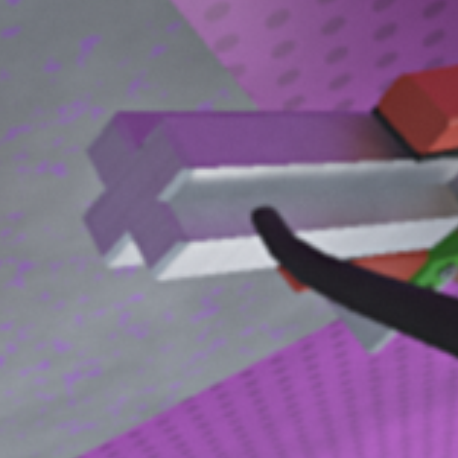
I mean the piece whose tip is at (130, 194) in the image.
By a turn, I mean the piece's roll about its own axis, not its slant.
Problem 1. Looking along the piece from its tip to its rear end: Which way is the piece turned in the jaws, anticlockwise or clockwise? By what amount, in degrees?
6° clockwise
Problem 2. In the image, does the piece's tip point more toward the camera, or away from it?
toward
